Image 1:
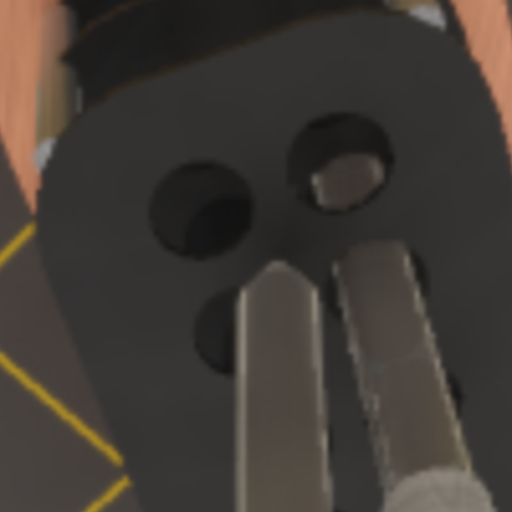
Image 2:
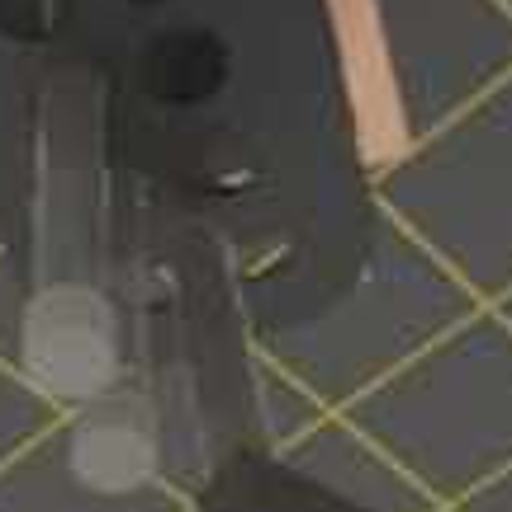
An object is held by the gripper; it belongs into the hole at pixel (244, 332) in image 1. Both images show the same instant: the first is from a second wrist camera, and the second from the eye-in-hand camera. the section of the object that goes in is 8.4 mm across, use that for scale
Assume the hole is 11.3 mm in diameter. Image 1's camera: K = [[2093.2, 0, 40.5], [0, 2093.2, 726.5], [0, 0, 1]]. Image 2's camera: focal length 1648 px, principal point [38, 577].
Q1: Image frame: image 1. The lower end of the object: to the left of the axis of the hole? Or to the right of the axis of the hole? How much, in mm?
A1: right, 4.7 mm
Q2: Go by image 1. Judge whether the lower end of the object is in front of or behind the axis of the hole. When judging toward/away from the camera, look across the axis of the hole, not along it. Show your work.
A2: Image 1: tip at [277, 269], hole at [244, 332]
Image 2: tip at [191, 222], hole at [217, 162]
Let g be the gap along the axis, d the offset away from image 1's camera, and s the offset to the right in image 1
s ≈ 4.7 mm
In image 1 it looks -6.0 mm out along the axis: 0.45 g + 0.89 d - 0.02 s = -6.0
In image 2 it looks 7.6 mm out along the axis: 0.53 g - 0.85 d + 0.04 s = 7.6
Solving: g = 1.8 mm, d = -7.6 mm
So: in front
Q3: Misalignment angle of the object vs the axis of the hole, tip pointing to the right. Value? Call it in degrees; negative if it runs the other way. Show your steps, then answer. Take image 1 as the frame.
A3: Tip at [277, 269]
30 mm back along its center line: [282, 419]
If it were straight, that would be at [301, 404]
The difference has a component of 21.9 px to the left
At about 10.44 px/mm, that's 21.9 / 10.44 = 2.1 mm
Its rear end leans asin(2.1 / 30) = 4° that way, so its tip points to the right
So: 4
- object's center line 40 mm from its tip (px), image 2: [227, 394]
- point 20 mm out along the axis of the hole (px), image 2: [226, 248]
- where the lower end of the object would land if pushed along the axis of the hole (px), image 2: [191, 214]
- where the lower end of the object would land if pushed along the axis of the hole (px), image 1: [276, 262]
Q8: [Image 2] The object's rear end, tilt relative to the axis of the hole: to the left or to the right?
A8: right
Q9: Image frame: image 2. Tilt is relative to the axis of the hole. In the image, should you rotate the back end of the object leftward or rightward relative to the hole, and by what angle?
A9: Leftward, 4°
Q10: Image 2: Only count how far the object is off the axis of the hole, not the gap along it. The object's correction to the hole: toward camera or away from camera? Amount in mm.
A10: Toward camera, 7.9 mm.
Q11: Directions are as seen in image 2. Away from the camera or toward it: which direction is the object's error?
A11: Away from the camera.
